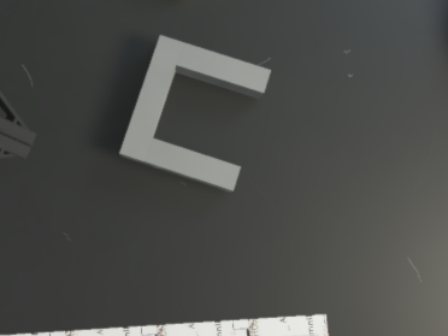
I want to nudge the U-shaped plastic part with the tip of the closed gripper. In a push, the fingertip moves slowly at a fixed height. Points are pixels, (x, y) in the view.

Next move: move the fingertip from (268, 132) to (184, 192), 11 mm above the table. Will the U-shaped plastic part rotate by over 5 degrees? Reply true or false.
true
